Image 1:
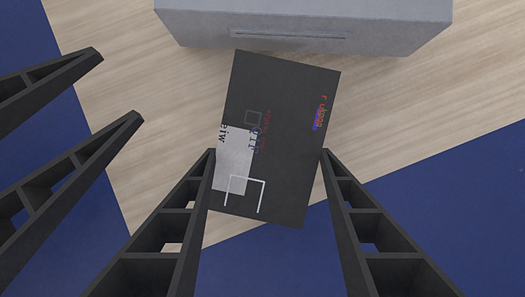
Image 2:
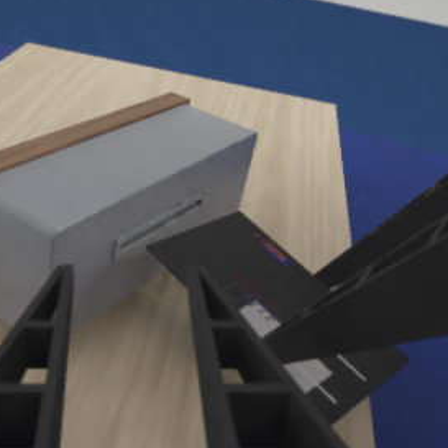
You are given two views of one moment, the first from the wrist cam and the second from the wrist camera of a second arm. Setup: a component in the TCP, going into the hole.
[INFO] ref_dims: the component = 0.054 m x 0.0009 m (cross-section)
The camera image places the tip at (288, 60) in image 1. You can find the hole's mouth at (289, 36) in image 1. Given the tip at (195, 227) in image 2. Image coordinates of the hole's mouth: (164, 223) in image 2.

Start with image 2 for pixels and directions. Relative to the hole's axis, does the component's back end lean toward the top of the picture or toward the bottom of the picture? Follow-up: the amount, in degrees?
down, 15°
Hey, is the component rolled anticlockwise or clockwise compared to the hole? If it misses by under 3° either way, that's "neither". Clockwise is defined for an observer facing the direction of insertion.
neither
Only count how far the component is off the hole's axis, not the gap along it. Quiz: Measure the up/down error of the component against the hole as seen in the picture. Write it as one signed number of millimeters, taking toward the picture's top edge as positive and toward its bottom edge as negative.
+3.9 mm
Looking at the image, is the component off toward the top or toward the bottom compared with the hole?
It's off toward the top of the image.
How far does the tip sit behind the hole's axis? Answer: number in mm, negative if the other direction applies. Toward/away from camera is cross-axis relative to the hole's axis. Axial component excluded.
-2.9
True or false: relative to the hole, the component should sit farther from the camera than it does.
True
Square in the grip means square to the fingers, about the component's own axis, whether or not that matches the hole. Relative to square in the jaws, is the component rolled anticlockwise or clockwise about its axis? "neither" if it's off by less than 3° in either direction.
neither
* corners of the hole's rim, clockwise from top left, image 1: (235, 32), (344, 38), (343, 40), (235, 35)
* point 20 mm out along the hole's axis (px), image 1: (288, 74)
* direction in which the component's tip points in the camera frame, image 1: [0.21, -0.96, -0.17]
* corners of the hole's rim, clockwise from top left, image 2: (121, 245), (202, 198), (201, 205), (120, 252)
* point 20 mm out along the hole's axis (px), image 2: (206, 244)
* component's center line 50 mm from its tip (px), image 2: (291, 316)
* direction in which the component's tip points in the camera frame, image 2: [-0.62, -0.65, 0.44]
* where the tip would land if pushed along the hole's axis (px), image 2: (166, 213)
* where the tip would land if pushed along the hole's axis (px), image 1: (289, 32)
